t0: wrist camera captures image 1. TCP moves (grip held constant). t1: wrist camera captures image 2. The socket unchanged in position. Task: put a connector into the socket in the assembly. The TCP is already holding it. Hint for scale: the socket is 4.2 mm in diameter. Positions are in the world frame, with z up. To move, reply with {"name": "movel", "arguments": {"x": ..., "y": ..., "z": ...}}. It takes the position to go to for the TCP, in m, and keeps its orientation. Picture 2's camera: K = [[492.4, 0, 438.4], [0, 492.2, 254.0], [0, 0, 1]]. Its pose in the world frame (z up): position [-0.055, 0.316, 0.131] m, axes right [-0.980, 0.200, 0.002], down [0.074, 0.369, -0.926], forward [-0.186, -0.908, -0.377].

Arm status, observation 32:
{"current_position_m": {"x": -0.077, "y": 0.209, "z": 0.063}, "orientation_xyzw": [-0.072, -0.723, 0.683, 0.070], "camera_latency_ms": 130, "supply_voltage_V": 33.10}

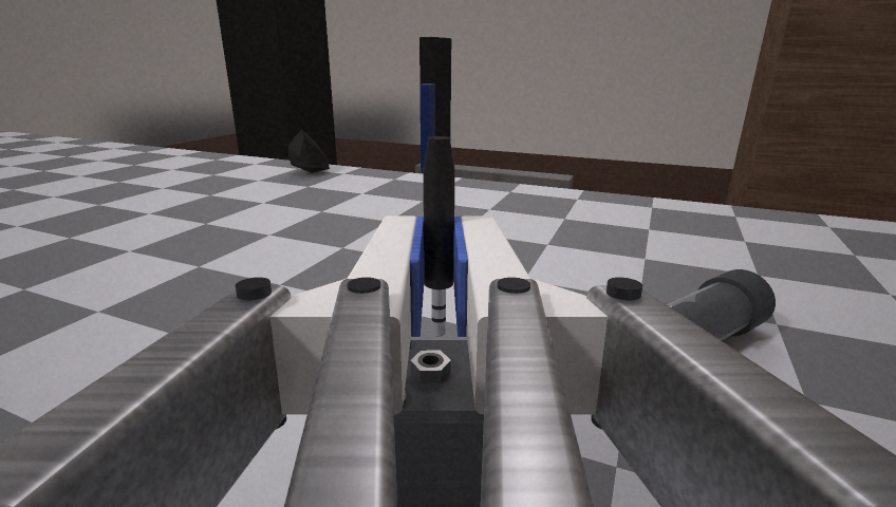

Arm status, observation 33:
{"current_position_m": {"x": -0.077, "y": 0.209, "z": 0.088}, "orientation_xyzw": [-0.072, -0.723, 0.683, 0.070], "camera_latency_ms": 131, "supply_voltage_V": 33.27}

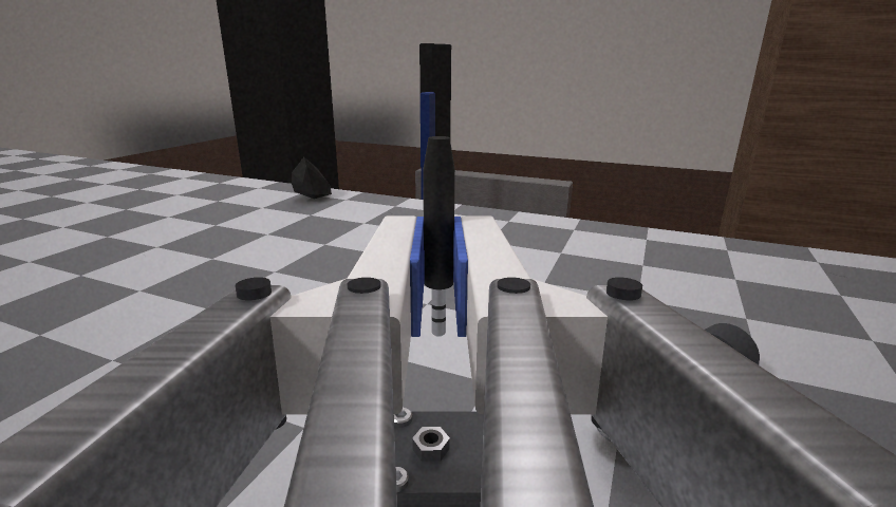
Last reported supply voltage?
33.27 V
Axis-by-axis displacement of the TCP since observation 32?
{"x": 0.000, "y": 0.000, "z": 0.025}
